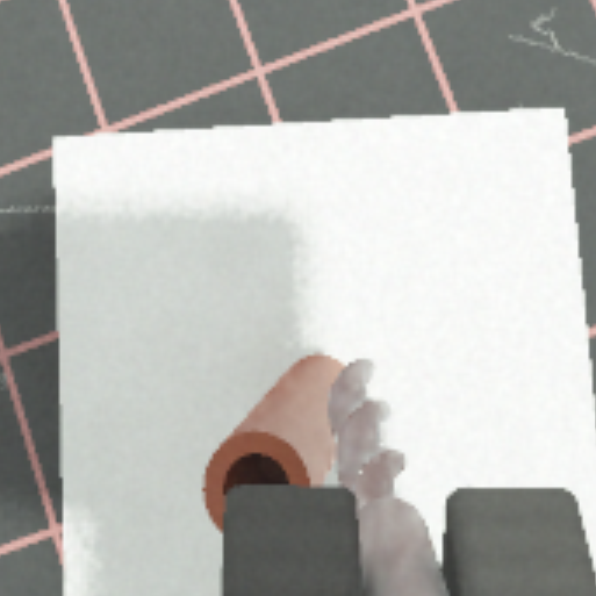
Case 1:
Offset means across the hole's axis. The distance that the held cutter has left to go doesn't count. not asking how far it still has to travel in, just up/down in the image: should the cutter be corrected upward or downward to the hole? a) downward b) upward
a

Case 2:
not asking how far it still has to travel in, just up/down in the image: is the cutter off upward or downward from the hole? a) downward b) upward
b

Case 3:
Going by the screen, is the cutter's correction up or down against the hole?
The correction is down on the screen.

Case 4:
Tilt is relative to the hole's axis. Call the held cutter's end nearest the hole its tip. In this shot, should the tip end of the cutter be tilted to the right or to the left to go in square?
It should be tilted to the right.

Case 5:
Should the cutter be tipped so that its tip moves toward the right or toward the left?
Its tip should move toward the right.

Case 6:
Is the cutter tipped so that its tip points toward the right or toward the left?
Its tip points toward the left.

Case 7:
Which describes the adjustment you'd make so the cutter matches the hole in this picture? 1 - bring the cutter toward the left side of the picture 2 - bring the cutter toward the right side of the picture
1

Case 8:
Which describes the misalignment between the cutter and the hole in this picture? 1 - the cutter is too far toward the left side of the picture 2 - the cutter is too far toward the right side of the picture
2

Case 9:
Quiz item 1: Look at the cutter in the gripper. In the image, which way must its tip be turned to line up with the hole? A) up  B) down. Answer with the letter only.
B
